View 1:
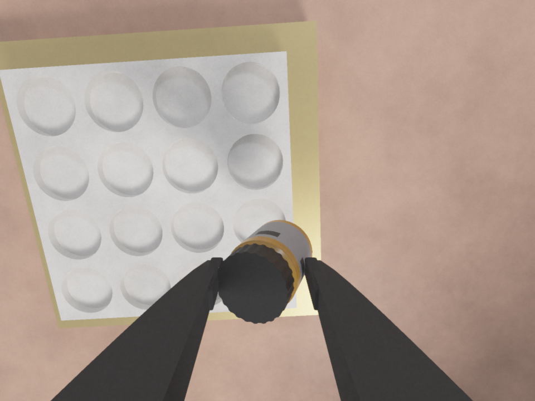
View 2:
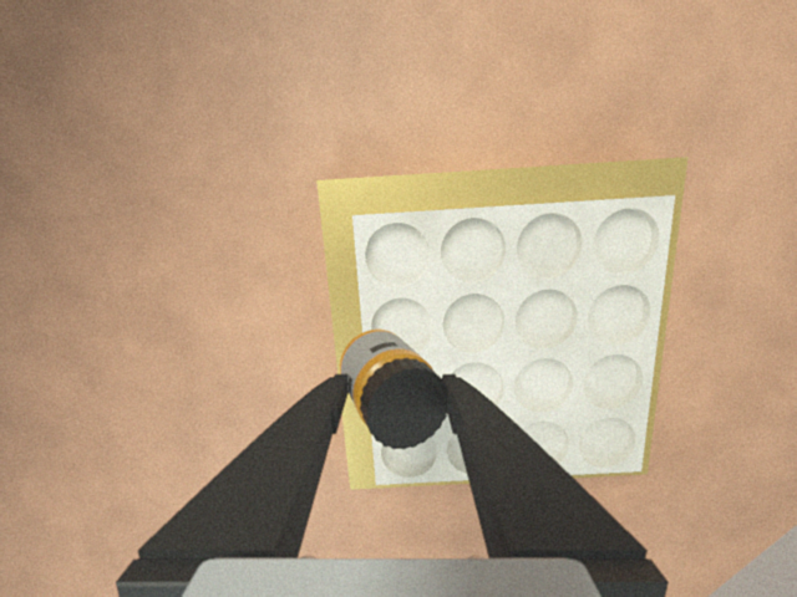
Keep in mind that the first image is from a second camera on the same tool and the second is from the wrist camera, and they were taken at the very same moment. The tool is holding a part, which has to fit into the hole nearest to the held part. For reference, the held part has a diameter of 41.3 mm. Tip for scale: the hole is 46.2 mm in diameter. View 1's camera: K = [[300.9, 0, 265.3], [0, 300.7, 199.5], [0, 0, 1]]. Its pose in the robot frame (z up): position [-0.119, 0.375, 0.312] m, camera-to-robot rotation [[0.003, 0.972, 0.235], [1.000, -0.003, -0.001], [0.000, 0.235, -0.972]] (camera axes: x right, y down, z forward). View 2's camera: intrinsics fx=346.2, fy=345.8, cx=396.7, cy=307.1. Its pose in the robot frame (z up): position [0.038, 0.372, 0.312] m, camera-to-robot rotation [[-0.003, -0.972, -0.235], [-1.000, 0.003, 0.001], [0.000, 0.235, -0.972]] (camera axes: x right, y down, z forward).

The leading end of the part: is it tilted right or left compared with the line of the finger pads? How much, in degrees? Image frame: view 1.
20 deg right

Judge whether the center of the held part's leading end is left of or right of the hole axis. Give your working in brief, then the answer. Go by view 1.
Leading end at (282, 248), hole at (259, 224)
Gap along the axis ≈ 59.2 mm
Pushed straight in, it lands at (278, 221)
Its miss has a component of 19.5 px right
Scale that way ≈ 1.16 px/mm
Offset = 19.5 / 1.16 = 16.8 mm
=> right

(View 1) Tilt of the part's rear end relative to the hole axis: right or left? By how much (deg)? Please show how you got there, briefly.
Leading end at (282, 248)
50 mm back along its center line: (255, 283)
If it were straight, that would be at (288, 286)
The difference has a component of 32.9 px left
At about 1.94 px/mm, that's 32.9 / 1.94 = 17.0 mm
Its rear end leans asin(17.0 / 50) = 20° that way, so its leading end points right
=> 20 deg left
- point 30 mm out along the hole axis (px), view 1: (258, 236)
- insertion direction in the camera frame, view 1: [0.00, -0.23, 0.97]
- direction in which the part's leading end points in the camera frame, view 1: [0.34, -0.21, 0.92]
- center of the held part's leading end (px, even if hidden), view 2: (374, 361)
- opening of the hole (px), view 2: (401, 328)
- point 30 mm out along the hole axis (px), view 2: (402, 341)
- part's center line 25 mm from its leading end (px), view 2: (387, 379)
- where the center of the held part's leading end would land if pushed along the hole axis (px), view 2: (379, 331)
